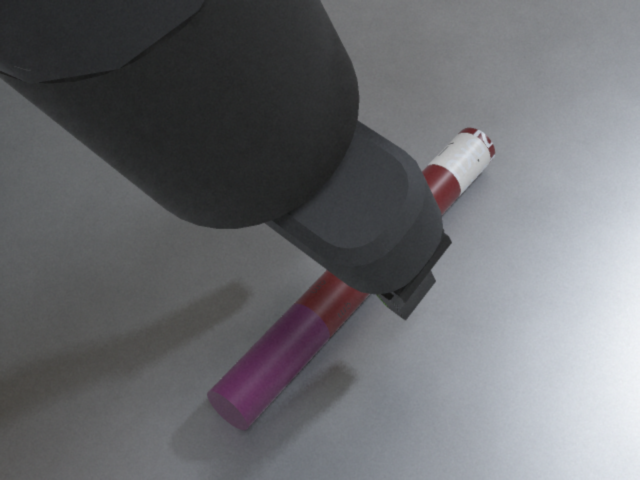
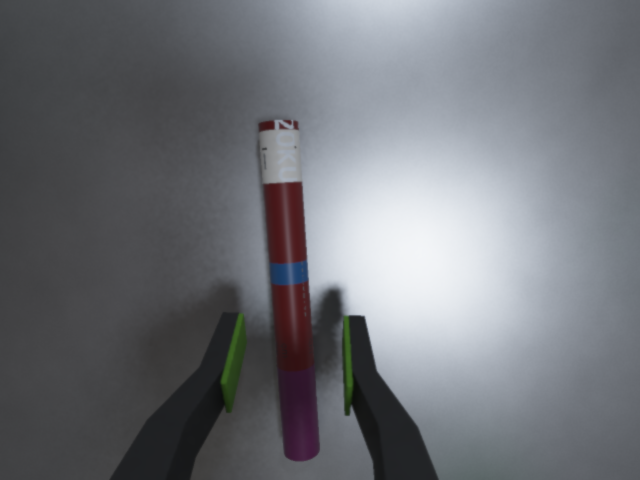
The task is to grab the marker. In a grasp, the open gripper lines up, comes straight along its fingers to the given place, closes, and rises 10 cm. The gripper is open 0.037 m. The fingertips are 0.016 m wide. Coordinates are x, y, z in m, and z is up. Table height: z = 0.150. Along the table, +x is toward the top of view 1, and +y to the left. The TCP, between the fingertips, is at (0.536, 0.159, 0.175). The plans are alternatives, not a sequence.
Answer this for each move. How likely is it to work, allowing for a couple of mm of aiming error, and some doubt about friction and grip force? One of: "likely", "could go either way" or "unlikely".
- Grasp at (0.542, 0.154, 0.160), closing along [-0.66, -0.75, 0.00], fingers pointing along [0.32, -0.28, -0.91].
likely
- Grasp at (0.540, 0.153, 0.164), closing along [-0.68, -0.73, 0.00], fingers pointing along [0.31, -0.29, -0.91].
could go either way
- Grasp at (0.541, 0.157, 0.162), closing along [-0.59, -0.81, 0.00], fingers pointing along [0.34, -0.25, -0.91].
likely
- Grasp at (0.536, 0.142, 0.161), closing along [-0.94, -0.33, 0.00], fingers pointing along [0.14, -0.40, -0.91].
unlikely
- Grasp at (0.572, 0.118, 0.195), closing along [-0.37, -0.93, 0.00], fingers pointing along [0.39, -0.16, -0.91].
unlikely
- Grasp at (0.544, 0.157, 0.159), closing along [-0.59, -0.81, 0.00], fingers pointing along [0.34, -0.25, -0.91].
likely
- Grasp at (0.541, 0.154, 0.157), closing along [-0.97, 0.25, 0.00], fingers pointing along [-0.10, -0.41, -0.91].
unlikely
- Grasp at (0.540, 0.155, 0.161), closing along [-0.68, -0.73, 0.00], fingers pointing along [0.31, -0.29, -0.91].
likely
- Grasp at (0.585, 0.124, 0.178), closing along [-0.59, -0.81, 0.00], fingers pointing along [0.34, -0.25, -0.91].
unlikely
